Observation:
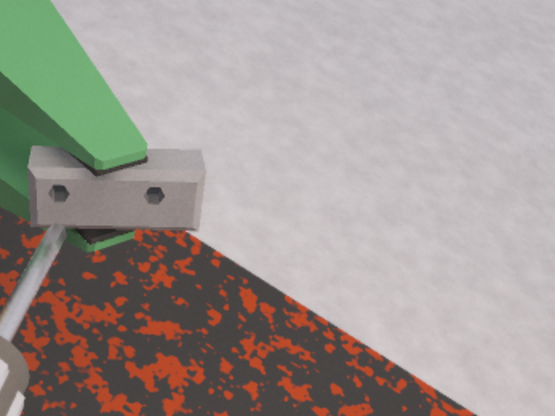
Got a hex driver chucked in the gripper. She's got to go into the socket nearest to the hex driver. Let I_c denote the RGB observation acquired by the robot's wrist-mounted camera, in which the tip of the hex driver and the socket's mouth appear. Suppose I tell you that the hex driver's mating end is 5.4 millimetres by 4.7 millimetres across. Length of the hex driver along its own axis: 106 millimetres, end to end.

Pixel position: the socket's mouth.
[58, 193]
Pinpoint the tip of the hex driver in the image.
[58, 231]
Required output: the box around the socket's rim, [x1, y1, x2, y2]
[48, 185, 69, 202]
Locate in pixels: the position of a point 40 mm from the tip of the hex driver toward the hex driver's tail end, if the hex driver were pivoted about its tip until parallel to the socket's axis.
[49, 317]
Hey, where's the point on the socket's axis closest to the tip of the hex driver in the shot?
[57, 203]
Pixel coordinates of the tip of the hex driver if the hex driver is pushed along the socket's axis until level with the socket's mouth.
[59, 220]
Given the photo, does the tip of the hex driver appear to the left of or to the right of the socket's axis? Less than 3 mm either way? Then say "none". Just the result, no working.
none
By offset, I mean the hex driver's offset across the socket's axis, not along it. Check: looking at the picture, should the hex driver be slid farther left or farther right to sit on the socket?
Farther left
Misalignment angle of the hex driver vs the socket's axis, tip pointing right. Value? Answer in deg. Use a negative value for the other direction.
12
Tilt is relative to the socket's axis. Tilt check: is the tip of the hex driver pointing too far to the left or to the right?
right
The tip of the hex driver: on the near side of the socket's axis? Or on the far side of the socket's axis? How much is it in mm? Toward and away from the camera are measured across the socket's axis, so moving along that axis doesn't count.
far side, 8.2 mm
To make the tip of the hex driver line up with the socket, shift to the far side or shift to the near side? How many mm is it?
near side, 8.2 mm
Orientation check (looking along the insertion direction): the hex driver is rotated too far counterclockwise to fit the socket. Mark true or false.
False
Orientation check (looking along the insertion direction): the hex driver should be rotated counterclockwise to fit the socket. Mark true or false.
True
